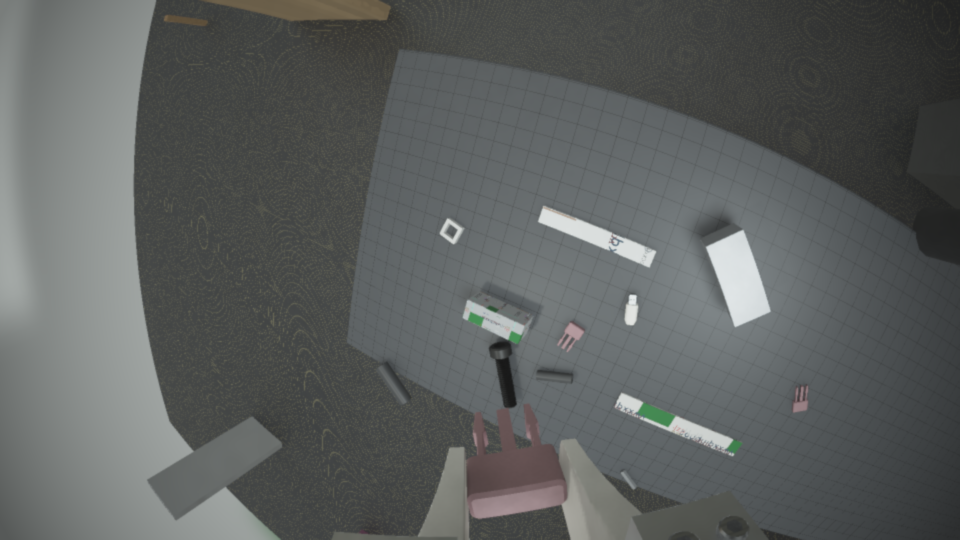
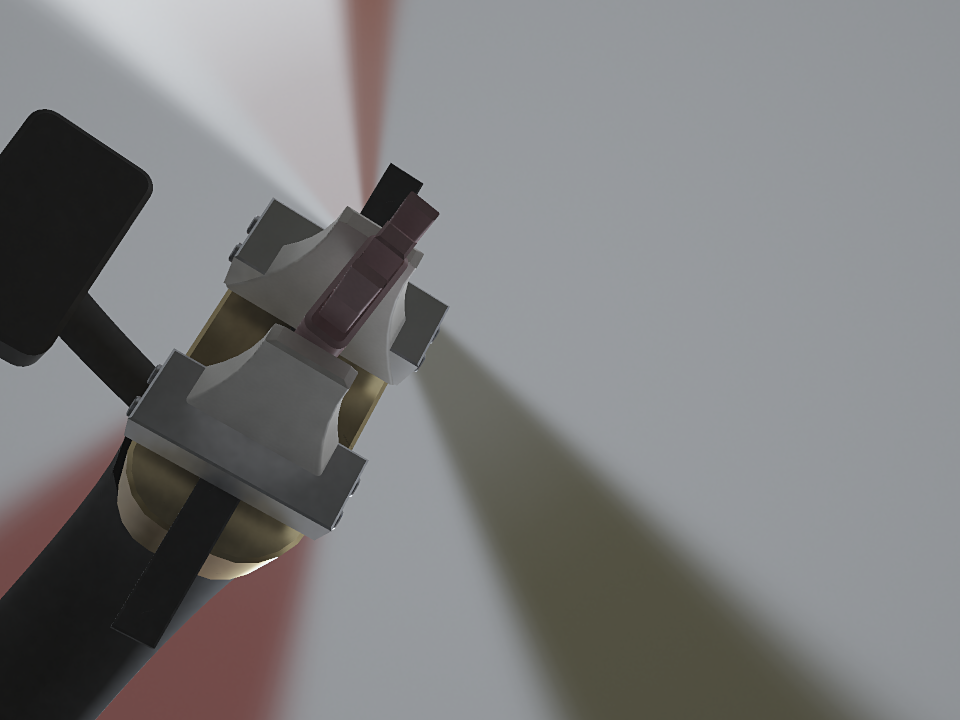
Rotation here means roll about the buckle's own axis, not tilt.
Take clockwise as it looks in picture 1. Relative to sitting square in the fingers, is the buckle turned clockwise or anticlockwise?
anticlockwise
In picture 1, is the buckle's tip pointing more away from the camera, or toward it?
away
